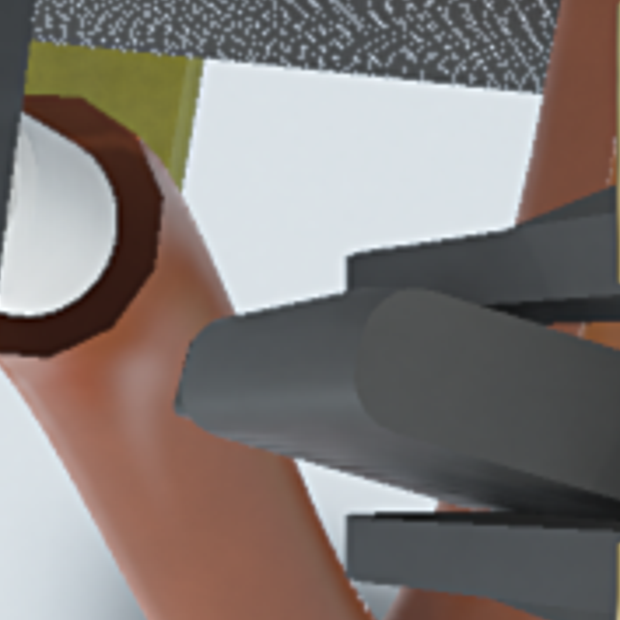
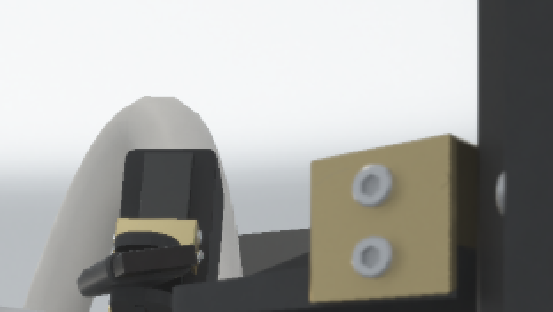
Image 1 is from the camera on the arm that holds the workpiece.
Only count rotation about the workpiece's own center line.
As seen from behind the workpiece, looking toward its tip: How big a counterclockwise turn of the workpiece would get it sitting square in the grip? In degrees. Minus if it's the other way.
15.5

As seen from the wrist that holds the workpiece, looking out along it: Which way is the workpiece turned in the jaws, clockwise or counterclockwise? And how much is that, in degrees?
clockwise, 15.5 degrees
